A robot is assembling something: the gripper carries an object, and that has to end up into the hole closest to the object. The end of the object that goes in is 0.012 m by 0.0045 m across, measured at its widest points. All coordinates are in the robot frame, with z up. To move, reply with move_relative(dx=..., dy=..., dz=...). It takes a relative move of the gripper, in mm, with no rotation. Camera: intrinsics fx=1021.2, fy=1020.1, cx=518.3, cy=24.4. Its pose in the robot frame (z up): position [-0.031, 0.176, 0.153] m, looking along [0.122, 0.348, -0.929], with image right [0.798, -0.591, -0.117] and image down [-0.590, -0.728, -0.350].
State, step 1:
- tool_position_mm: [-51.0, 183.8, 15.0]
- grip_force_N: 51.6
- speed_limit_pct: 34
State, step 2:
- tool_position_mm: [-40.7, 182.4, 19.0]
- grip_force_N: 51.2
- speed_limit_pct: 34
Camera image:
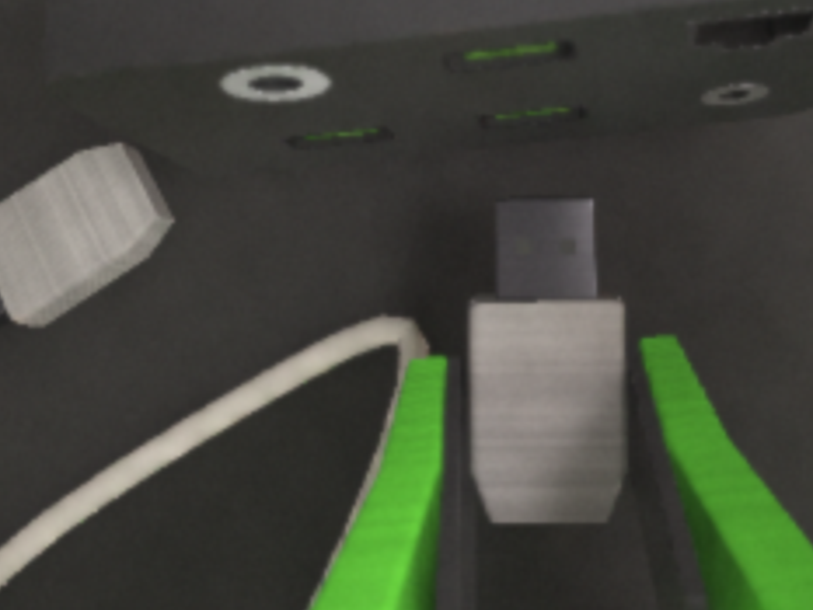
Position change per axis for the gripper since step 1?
[10.3, -1.4, 4.0]

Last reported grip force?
51.2 N
